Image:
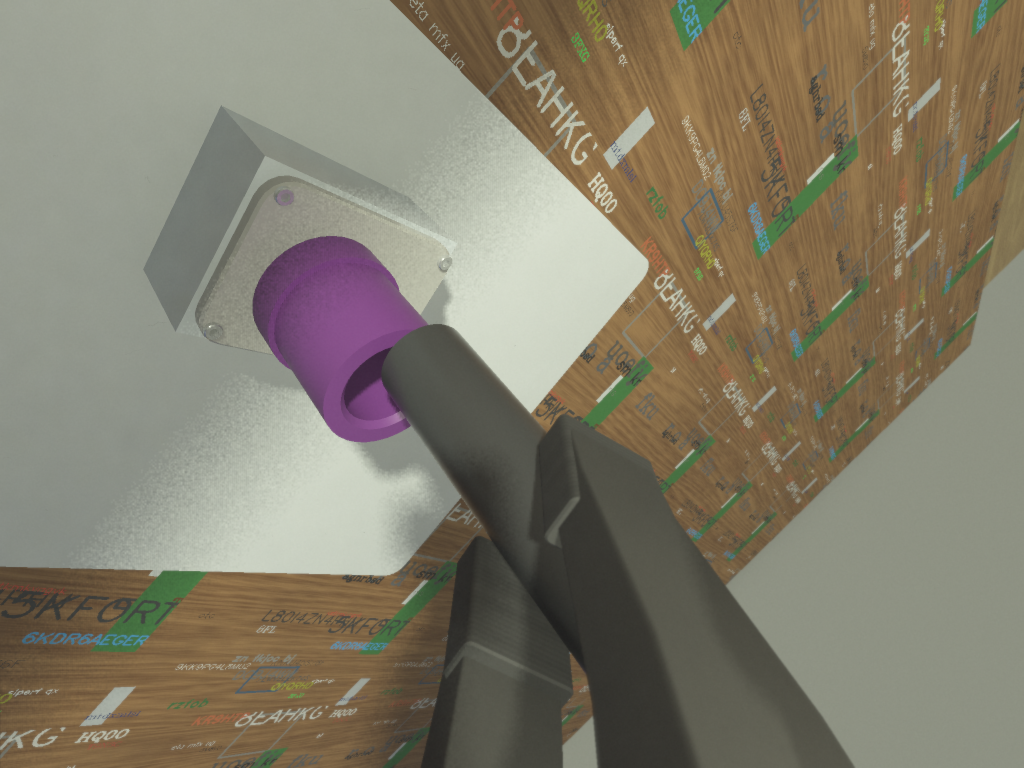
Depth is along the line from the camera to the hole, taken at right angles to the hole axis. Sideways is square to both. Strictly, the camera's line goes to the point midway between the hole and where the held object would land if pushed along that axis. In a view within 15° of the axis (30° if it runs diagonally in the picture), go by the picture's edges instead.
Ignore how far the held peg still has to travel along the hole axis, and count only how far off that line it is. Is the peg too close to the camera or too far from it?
Too close
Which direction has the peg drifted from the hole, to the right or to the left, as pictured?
It has drifted to the right.
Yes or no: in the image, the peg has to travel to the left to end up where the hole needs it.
Yes
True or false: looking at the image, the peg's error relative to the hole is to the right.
True
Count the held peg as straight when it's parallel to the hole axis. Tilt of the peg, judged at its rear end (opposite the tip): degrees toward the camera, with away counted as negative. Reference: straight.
3°
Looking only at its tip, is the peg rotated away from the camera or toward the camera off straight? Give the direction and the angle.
Away from the camera, 3°
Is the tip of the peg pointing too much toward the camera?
No
